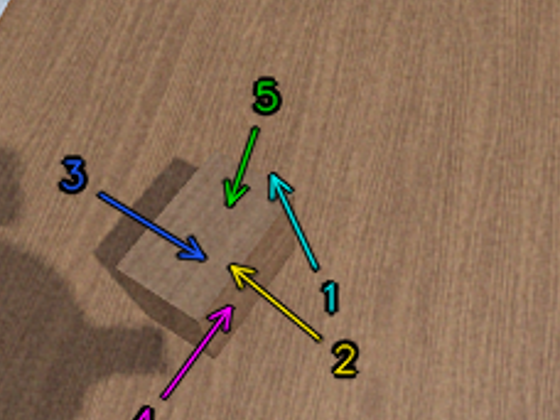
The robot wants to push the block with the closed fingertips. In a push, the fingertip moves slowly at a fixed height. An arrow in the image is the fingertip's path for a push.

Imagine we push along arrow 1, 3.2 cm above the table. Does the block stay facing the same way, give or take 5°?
No
